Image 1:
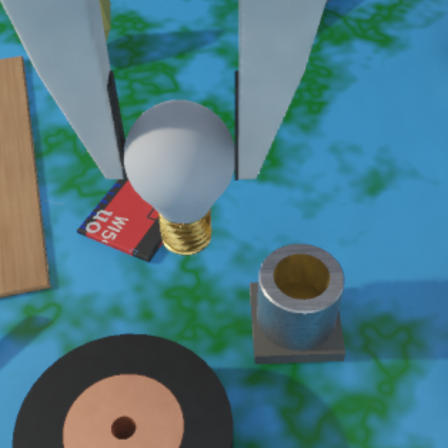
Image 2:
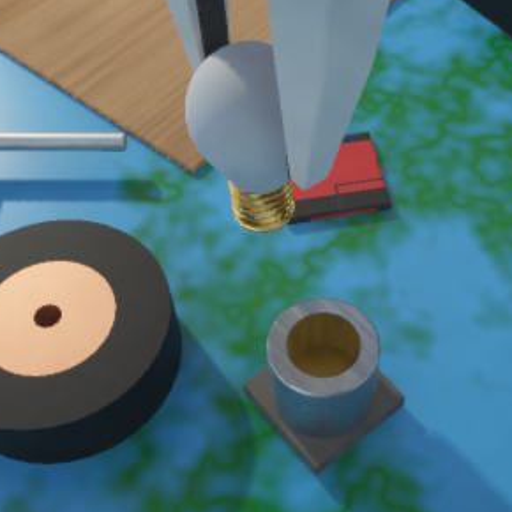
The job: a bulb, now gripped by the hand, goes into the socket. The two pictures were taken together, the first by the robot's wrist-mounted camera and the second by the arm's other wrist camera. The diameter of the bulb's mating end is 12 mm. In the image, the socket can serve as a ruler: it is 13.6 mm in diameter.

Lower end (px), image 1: (186, 236)
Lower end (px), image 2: (263, 209)
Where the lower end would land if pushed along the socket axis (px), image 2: (265, 231)
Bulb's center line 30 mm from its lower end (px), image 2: (253, 93)
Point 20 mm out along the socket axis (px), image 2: (323, 282)
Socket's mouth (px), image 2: (323, 344)
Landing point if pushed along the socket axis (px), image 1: (188, 254)
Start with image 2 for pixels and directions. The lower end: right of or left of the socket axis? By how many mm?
Left, 9.7 mm
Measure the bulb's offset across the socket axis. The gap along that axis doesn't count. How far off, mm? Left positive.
9.7 mm
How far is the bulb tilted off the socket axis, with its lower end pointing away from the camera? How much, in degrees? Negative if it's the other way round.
0
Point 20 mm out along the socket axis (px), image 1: (309, 222)
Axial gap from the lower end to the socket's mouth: 6.8 mm
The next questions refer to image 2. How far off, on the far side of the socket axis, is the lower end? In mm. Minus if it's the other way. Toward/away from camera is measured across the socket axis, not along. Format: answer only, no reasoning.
26.4
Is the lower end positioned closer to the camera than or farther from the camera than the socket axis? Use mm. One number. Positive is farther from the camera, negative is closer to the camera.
26.4
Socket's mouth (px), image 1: (301, 276)
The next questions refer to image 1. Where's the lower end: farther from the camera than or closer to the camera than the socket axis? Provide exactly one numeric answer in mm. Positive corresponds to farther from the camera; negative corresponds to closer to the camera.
5.9
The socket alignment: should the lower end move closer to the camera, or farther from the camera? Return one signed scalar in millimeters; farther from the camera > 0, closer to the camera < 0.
-5.9
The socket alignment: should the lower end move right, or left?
Right
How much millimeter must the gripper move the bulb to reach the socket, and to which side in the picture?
27.5 mm to the right
